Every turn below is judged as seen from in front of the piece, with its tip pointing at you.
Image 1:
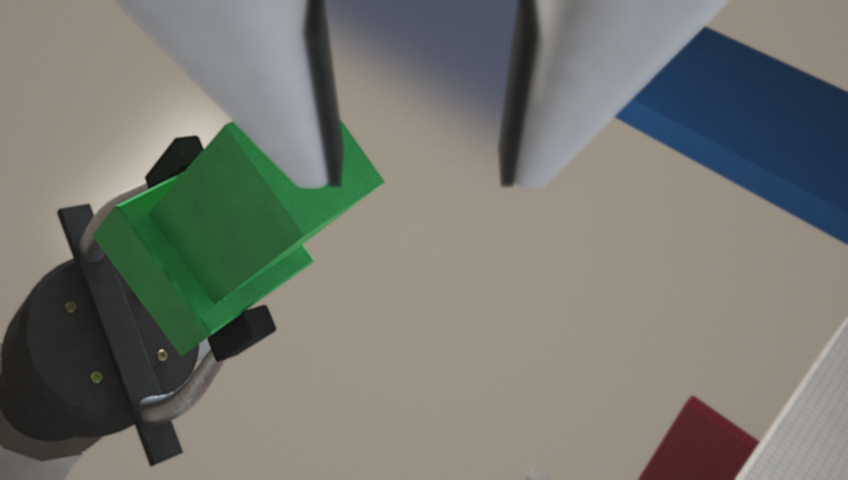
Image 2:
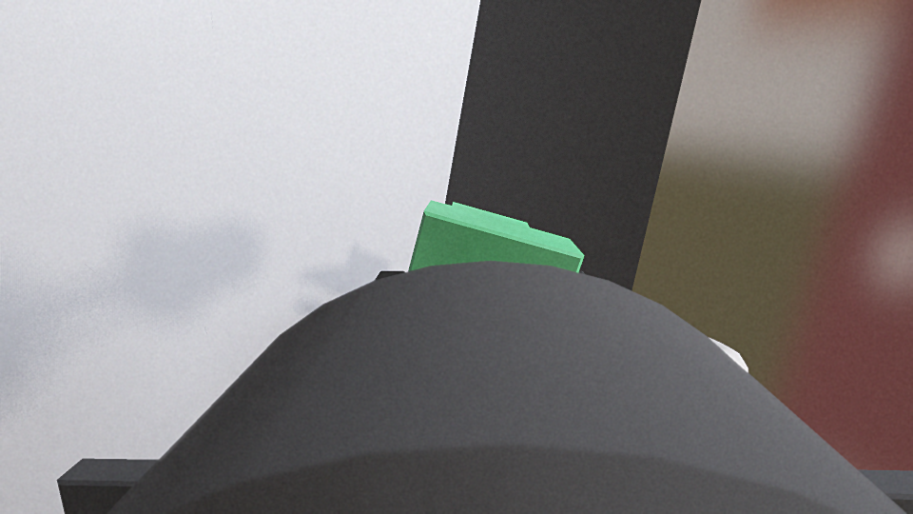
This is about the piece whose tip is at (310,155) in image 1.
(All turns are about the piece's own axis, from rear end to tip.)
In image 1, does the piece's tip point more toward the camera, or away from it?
Toward
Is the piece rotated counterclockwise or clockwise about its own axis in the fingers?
Counterclockwise
